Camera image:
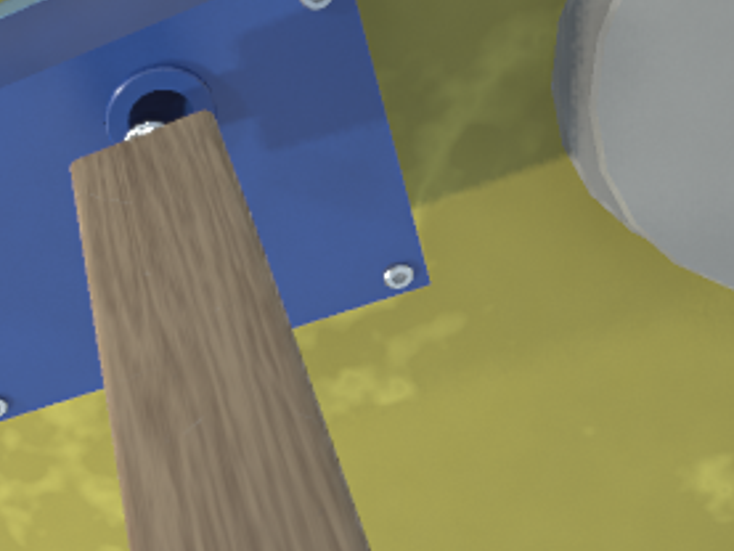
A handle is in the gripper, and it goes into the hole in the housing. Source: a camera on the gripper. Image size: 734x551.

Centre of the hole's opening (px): [160, 119]
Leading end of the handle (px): [150, 146]
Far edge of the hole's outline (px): [167, 147]
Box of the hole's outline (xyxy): [127, 89, 194, 148]
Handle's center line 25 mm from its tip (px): [173, 232]
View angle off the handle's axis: 31°
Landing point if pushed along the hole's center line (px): [146, 129]

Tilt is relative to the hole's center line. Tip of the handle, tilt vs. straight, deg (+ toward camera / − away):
2°

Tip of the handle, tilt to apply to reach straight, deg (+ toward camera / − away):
-2°

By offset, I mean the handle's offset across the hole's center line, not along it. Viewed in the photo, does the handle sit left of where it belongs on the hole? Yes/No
Yes

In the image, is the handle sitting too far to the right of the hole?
No
